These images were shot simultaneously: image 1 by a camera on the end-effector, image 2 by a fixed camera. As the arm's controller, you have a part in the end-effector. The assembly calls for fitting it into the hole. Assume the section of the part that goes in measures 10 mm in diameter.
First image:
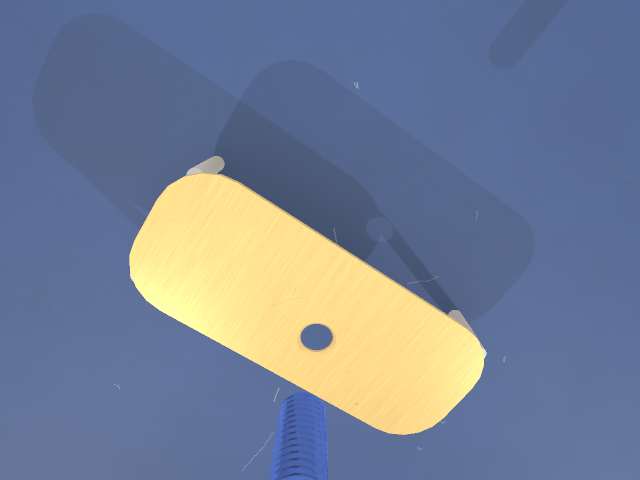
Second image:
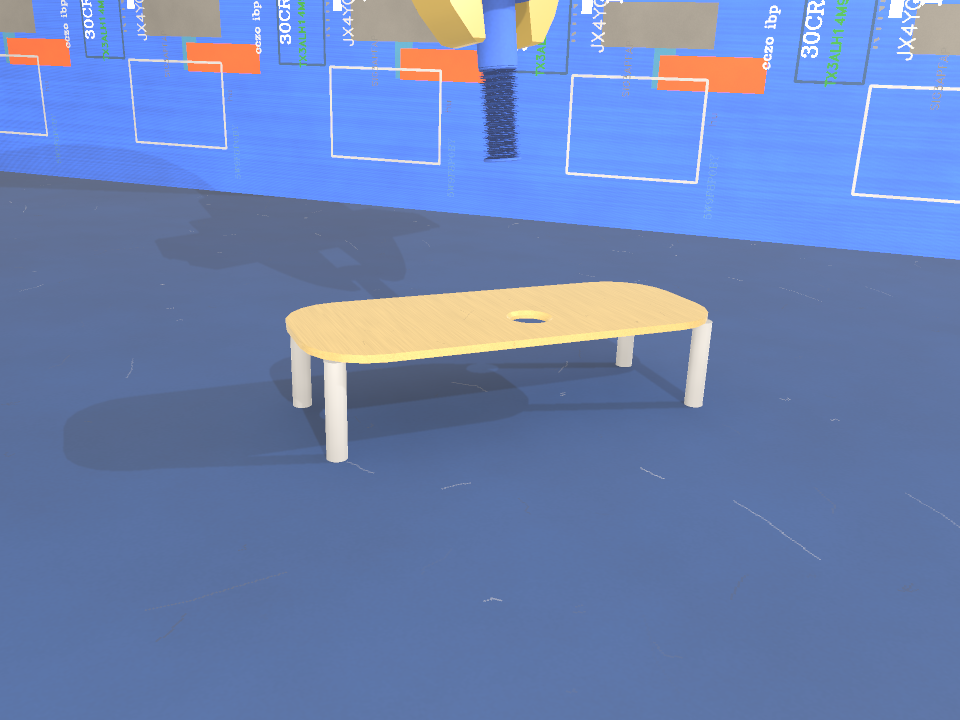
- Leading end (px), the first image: [302, 411]
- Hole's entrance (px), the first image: [316, 339]
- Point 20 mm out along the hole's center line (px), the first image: [315, 382]
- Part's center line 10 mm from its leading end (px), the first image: [300, 445]
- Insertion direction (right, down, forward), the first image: [0.00, -0.33, 0.94]
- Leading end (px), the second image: [502, 161]
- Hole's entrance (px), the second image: [529, 316]
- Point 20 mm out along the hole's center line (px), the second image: [533, 241]
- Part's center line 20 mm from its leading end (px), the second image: [498, 77]
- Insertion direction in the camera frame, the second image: [-0.03, 0.95, 0.32]
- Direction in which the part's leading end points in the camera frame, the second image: [0.06, 0.96, 0.26]
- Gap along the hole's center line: 39 mm
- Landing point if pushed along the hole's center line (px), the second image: [496, 313]
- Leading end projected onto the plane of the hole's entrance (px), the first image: [307, 315]

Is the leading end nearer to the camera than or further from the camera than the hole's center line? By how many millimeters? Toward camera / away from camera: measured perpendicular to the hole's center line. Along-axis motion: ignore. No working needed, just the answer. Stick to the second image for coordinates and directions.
Further, 2 mm

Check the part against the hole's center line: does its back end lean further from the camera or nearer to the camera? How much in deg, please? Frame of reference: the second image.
Further, 3 degrees

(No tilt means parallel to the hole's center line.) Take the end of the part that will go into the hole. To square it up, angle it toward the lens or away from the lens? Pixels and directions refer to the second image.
Away from the lens

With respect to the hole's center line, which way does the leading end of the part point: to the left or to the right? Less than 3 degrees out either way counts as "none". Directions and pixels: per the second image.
Right

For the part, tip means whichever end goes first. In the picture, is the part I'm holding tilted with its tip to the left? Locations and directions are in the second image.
No

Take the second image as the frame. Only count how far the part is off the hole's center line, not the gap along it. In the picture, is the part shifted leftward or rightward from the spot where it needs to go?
It's shifted leftward.
